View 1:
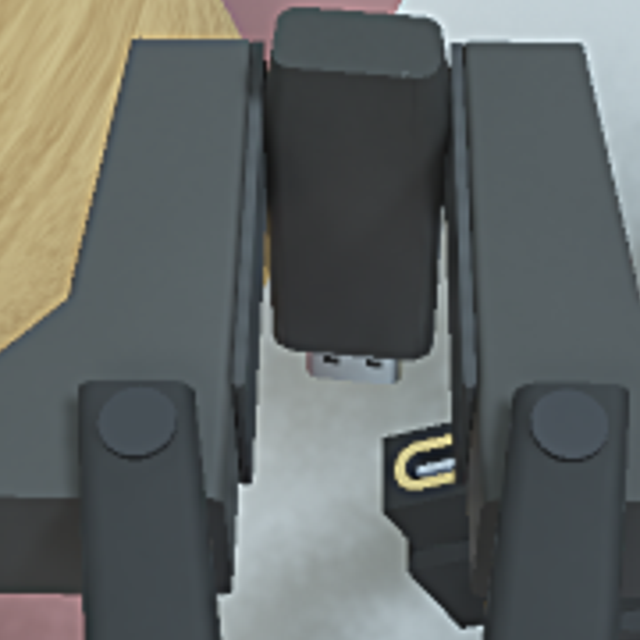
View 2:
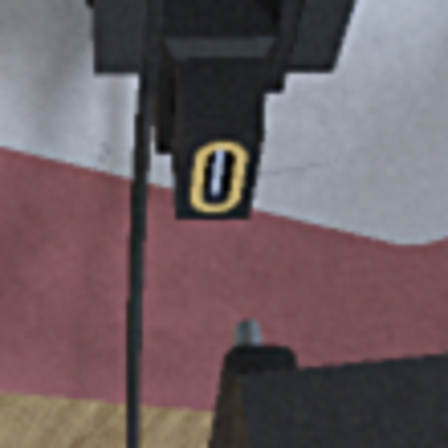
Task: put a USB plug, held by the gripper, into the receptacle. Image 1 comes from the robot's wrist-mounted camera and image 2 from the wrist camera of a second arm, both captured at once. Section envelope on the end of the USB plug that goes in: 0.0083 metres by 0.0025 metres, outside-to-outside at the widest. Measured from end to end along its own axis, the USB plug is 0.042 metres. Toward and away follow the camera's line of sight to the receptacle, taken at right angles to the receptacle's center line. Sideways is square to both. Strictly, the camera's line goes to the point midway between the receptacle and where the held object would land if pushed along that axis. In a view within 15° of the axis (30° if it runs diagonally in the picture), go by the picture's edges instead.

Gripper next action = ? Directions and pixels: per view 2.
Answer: Tilt the USB plug's rear end 4 degrees left and 25 degrees away from the camera, pivoting on its tip. Roll it 5 degrees counterclockwise, as seen from its rear end. Move the USB plug 1 mm left and 1 mm towards the camera. Then slide it straight in.
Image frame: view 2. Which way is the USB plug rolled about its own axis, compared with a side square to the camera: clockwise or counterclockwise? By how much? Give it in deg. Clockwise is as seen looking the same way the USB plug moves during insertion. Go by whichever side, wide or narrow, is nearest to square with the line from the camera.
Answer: Clockwise, 18 degrees
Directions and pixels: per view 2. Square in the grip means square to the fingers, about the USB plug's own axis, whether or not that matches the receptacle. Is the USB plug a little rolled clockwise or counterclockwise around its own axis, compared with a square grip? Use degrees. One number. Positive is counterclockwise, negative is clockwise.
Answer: -5
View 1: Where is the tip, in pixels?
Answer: [354, 370]
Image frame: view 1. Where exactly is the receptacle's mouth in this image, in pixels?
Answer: [447, 459]
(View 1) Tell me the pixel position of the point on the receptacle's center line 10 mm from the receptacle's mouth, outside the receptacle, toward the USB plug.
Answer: [404, 406]
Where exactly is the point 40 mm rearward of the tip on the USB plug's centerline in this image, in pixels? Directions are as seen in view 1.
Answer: [357, 59]
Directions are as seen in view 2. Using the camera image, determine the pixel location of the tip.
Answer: [241, 356]
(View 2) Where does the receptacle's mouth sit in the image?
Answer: [218, 178]
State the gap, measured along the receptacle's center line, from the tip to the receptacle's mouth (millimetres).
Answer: 19 mm
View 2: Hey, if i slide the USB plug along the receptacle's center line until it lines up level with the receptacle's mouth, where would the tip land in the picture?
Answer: [228, 183]
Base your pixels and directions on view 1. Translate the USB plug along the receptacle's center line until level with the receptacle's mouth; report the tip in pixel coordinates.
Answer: [440, 471]
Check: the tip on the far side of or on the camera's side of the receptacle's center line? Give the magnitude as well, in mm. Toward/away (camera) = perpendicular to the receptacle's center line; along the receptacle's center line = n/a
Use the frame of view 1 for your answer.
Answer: Camera's side, 1 mm
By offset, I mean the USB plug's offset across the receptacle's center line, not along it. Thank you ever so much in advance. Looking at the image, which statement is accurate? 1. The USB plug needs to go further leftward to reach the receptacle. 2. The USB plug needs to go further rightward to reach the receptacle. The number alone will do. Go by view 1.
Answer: 2
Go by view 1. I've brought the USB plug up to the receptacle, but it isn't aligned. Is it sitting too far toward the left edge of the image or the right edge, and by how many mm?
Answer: The left edge, 1 mm
